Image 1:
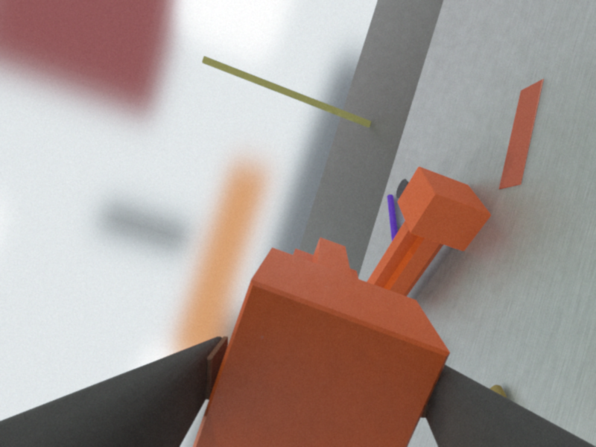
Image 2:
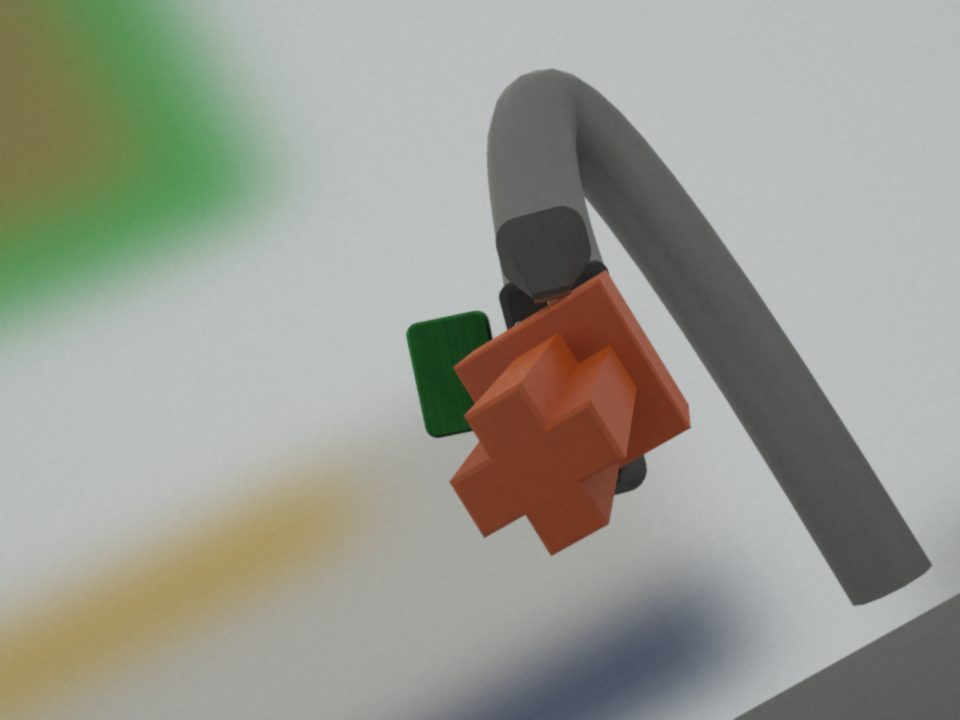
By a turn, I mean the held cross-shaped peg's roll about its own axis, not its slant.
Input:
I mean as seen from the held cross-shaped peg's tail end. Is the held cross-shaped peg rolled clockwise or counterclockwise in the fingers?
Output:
Clockwise

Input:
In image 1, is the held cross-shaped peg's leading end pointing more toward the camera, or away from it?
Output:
Away

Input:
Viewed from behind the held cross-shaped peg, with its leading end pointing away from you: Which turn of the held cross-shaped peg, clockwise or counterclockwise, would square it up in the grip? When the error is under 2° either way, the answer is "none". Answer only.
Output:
Counterclockwise
